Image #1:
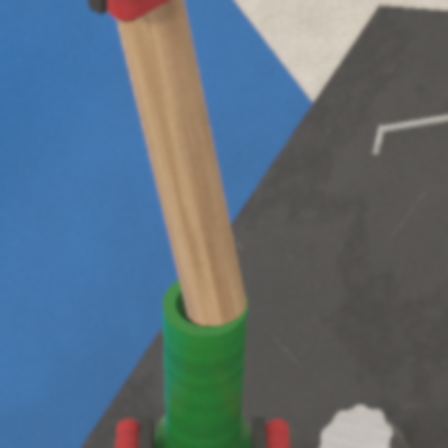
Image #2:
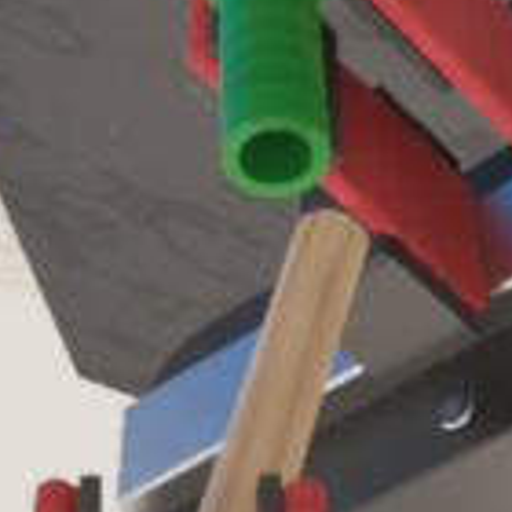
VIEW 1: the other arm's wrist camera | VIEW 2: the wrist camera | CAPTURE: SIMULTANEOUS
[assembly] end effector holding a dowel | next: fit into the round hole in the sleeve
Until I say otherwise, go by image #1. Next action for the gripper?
Tilt the dowel's rear end 11 degrees to the right and 11 degrees toward the viewer, pivoting on its tip. Shift the dowel 1.3 mm to the left and 6.1 mm away from the viewer. Then slide it straight in.
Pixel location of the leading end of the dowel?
[216, 306]
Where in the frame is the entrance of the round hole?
[205, 303]
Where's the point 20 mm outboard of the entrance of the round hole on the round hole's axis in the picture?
[206, 171]
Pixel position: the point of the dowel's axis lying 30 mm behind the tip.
[159, 50]
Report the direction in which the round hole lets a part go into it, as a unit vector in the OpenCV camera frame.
[-0.01, 0.76, 0.65]
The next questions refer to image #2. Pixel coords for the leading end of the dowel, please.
[332, 236]
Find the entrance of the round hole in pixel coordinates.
[275, 157]
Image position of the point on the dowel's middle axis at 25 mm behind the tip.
[263, 448]
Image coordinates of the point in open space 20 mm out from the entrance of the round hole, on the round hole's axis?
[283, 322]
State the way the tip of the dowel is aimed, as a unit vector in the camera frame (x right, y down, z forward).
[0.26, -0.58, 0.77]
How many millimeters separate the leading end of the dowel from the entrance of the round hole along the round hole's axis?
6.3 mm
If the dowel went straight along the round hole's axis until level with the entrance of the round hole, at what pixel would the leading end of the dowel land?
[328, 188]
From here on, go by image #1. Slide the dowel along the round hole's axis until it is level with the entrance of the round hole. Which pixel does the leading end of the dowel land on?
[215, 344]
